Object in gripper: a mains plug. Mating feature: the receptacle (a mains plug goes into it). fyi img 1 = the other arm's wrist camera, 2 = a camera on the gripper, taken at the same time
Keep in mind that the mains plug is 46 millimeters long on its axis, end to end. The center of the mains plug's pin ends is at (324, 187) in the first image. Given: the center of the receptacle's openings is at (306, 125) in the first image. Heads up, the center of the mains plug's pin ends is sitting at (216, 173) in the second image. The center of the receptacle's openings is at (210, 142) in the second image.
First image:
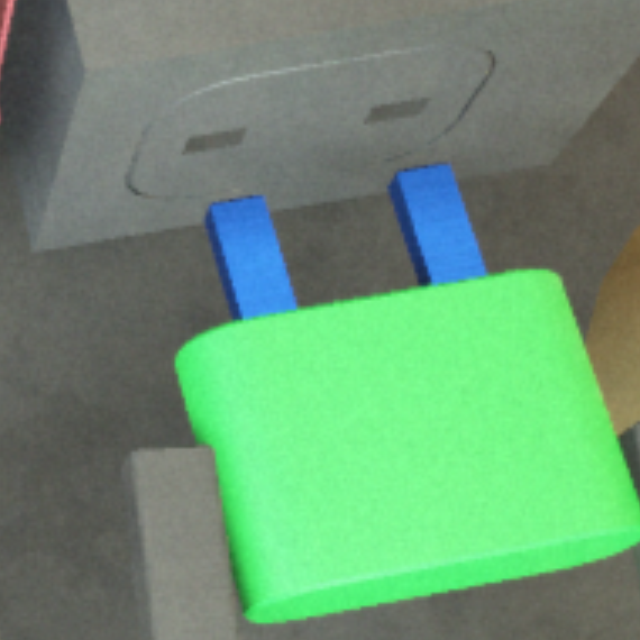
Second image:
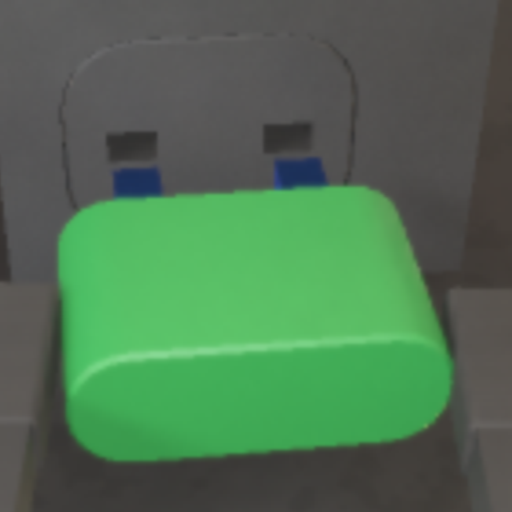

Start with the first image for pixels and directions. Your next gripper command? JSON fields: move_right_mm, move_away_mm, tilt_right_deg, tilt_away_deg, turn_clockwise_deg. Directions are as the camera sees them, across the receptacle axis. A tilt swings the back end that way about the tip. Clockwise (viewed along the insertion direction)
{"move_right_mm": 0.0, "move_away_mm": 0.0, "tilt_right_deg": 0, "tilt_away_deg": 0, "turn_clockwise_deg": 0}
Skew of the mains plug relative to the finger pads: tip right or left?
Left
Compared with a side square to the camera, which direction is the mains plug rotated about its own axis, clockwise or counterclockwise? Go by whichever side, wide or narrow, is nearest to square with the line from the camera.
Clockwise
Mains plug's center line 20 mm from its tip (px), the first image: (375, 349)
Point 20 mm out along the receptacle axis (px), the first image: (354, 283)
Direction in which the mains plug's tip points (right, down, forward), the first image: [-0.19, -0.91, 0.38]
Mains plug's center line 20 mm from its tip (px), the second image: (234, 261)
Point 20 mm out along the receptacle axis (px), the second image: (227, 224)
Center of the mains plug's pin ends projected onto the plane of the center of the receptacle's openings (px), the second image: (210, 142)
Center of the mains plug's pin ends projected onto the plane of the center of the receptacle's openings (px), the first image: (305, 126)
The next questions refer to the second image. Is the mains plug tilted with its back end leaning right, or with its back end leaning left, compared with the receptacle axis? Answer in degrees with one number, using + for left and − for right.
-0.2
